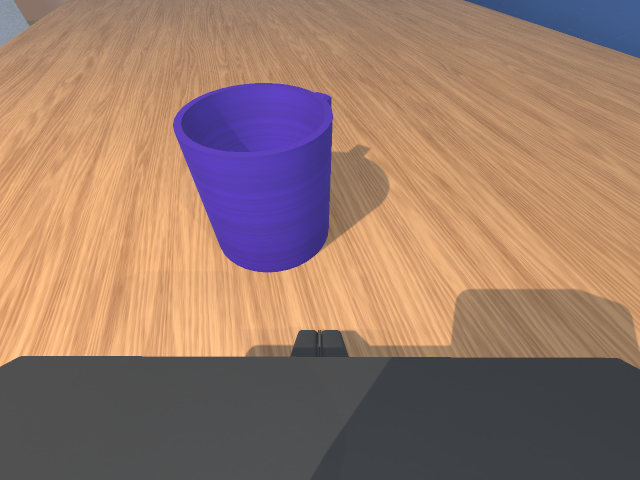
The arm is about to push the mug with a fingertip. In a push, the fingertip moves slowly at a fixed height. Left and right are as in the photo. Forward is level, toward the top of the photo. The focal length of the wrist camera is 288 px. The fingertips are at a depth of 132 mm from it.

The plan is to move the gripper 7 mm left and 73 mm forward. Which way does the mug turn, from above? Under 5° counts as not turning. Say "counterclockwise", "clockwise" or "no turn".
counterclockwise

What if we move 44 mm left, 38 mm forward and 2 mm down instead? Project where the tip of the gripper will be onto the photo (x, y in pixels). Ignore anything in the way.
(240, 275)

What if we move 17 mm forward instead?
(319, 308)

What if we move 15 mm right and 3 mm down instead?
(351, 344)

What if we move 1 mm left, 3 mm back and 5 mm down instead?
(317, 353)

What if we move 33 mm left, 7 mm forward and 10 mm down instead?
(252, 335)
